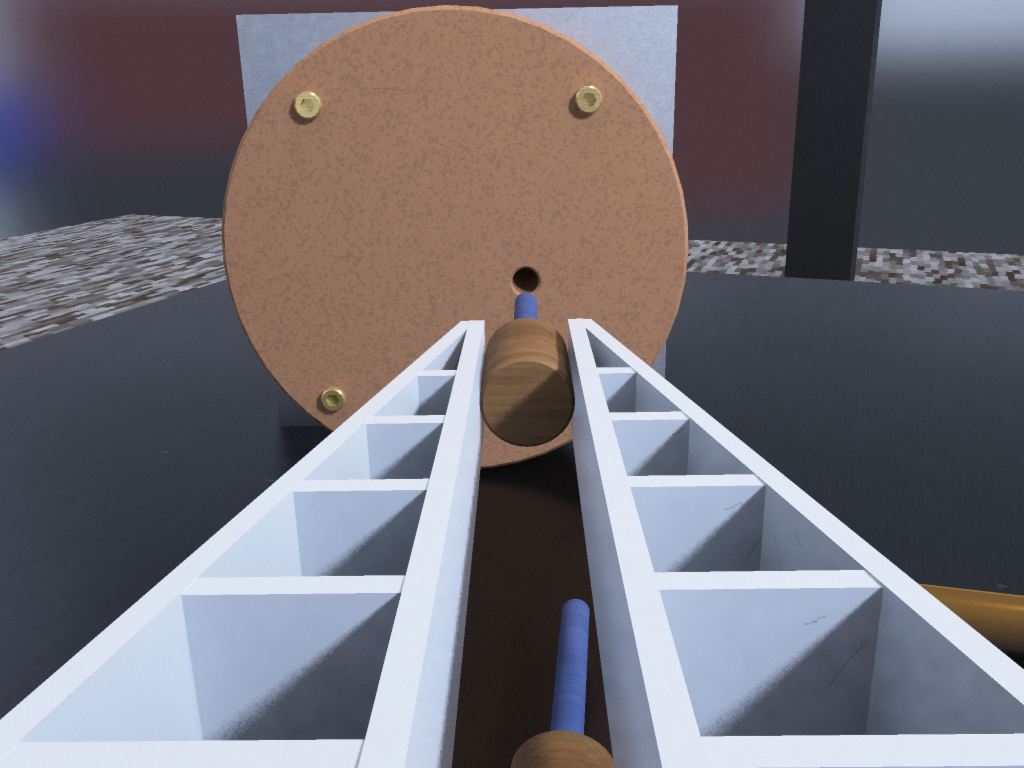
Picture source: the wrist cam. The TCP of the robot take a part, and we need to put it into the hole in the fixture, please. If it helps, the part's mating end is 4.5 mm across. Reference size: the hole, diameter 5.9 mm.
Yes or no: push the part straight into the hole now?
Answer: Yes. It's lined up and straight, so guide it straight in.
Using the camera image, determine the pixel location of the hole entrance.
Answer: [525, 281]
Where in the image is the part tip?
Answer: [525, 303]
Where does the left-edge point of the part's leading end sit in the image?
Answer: [514, 303]
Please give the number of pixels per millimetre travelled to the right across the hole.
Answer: 4.5
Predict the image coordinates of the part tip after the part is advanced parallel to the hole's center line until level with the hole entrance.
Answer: [525, 281]
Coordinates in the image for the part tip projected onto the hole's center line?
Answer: [525, 303]
